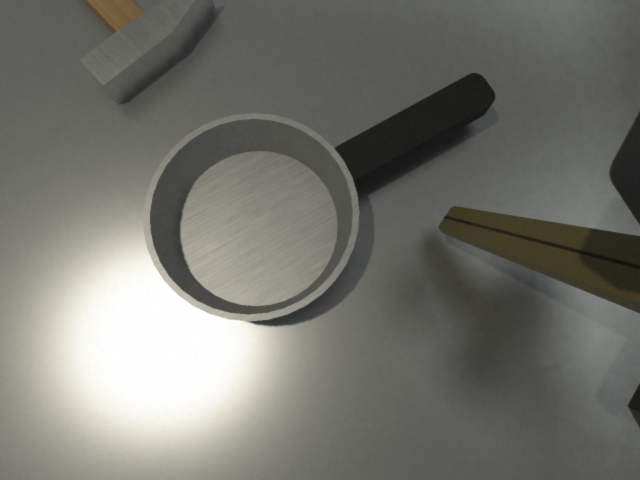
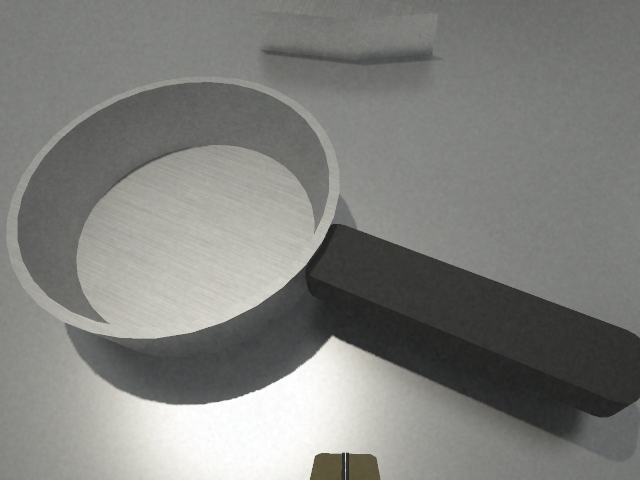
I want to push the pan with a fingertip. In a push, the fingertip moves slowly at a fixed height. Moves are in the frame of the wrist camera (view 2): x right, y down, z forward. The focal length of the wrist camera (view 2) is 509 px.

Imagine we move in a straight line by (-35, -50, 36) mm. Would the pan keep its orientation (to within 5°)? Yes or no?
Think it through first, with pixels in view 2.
The push goes from (345, 459) to (233, 259).
In view 2, it goes mostly up.
The center of mass is at (212, 228). Projected to the push's height, it's at (203, 207).
The push's line passes through the center of mass.
Pushing up, through the center of mass, slides it with almost no turn.
Answer: Yes
